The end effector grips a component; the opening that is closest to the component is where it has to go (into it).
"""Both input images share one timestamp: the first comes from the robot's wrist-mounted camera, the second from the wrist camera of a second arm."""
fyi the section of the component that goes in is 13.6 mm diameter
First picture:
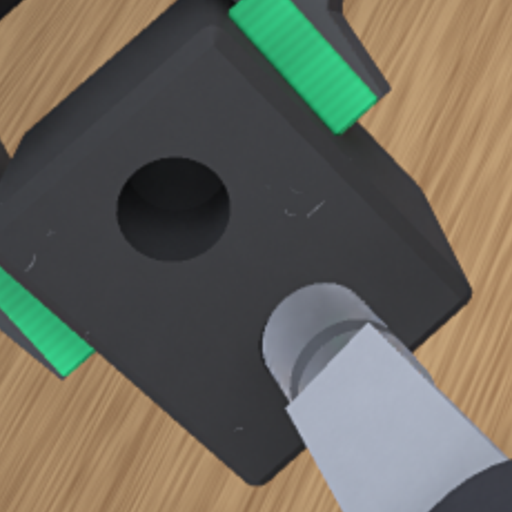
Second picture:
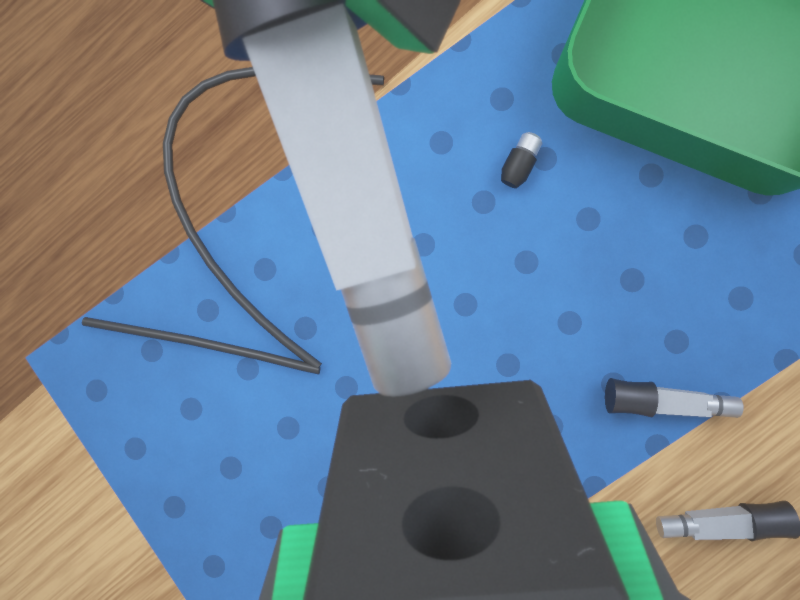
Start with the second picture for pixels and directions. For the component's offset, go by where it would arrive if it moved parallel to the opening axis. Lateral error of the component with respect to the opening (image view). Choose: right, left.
Left
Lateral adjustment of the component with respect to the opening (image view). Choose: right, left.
Right
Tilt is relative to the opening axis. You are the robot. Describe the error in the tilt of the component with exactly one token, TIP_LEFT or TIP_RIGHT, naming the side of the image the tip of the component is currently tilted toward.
TIP_RIGHT
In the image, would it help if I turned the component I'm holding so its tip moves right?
No
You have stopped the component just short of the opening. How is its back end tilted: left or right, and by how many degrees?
Left, 10°
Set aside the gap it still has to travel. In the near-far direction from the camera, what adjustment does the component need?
Move it farther from the camera.
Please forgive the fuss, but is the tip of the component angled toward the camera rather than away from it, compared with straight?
Yes
